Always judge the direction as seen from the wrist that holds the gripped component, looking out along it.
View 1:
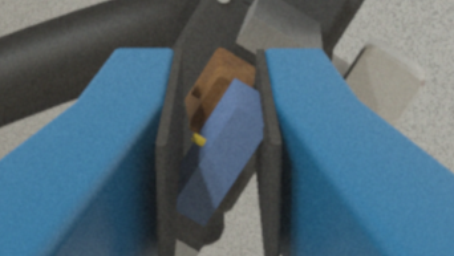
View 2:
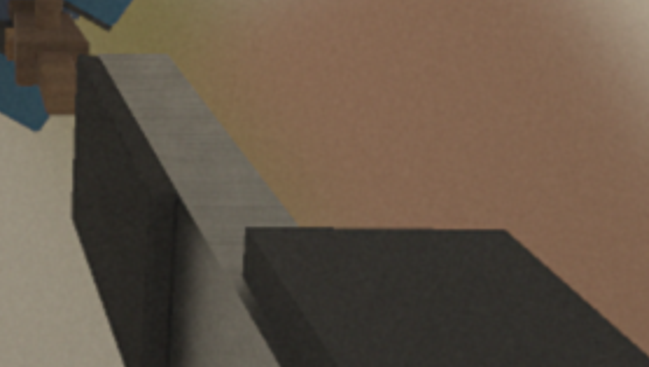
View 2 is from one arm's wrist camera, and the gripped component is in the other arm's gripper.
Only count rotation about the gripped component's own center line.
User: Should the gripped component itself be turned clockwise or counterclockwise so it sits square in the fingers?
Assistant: counterclockwise
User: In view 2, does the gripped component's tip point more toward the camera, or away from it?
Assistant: toward
